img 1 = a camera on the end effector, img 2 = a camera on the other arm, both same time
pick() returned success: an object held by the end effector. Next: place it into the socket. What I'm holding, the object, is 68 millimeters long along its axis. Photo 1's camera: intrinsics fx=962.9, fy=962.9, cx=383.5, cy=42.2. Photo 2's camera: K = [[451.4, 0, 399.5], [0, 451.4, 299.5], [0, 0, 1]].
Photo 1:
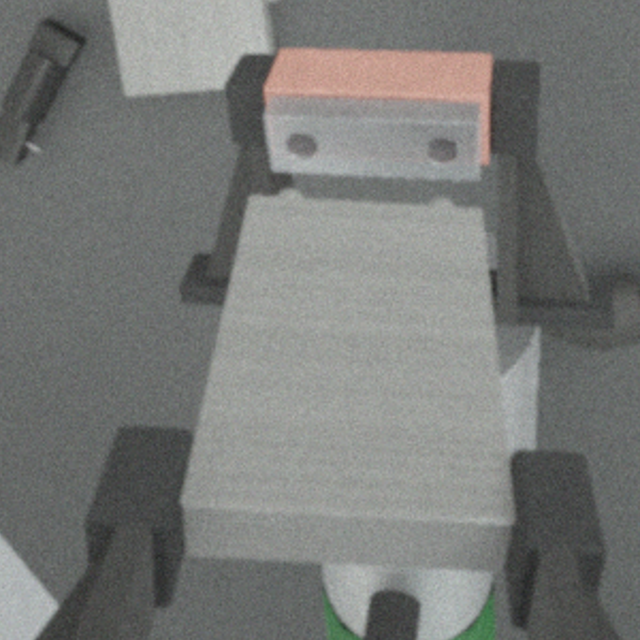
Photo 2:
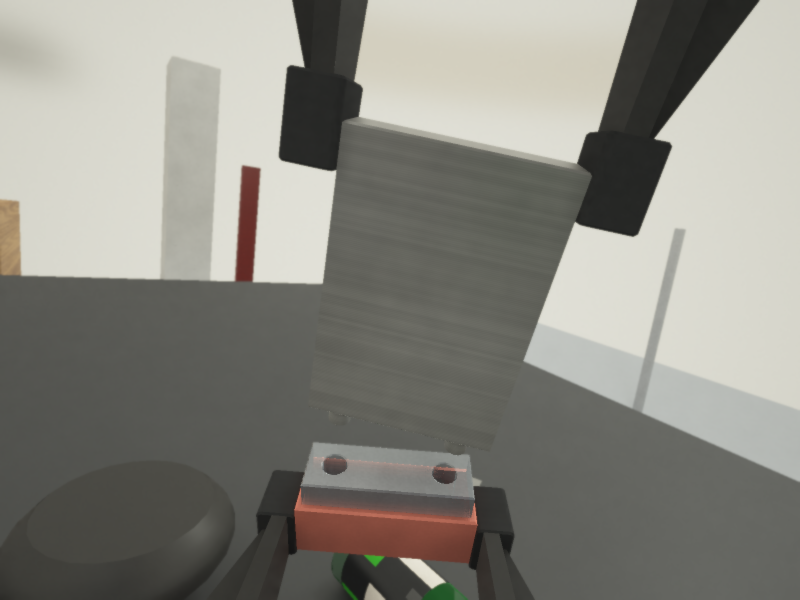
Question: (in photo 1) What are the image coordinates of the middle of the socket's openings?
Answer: (371, 149)

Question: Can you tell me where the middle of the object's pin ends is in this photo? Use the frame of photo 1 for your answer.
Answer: (365, 202)

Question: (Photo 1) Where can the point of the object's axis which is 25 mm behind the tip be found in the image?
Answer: (360, 297)

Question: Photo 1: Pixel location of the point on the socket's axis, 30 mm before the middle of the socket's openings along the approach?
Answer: (346, 253)

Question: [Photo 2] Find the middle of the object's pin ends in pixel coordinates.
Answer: (396, 434)

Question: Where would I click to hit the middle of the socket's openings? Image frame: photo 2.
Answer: (389, 468)

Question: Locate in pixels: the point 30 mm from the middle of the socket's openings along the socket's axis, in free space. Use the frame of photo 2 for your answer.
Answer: (396, 376)

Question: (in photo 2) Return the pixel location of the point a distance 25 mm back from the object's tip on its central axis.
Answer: (416, 348)

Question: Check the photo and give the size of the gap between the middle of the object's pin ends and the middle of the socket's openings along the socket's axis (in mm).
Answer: 14.1

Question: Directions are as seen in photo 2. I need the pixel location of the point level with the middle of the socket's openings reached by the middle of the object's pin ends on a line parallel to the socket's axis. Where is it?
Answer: (392, 474)

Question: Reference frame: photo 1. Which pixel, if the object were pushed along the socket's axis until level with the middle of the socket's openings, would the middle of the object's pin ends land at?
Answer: (376, 156)

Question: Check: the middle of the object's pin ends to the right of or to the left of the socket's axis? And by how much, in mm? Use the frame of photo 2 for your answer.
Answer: 1.0 mm right

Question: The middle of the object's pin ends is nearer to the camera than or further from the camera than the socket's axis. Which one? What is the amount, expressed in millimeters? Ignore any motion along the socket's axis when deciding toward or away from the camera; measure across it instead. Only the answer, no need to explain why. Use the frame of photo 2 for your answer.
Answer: 1.9 mm nearer

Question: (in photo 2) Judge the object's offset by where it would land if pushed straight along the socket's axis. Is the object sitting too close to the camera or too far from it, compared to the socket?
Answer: Too close

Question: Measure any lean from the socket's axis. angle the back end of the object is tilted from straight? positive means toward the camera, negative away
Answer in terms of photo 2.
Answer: -2°

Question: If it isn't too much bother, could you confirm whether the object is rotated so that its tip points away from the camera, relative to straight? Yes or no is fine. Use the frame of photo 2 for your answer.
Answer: No

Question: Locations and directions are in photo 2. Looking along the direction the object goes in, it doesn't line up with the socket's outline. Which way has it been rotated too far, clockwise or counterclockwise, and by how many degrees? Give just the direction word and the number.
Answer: clockwise 6
